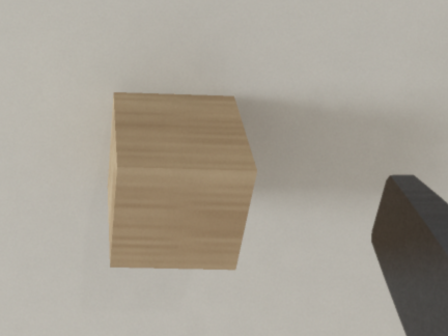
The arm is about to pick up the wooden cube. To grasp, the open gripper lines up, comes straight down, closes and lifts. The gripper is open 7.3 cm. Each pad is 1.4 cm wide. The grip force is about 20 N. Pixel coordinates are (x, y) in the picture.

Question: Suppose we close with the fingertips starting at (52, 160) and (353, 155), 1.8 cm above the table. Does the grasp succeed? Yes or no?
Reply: Yes
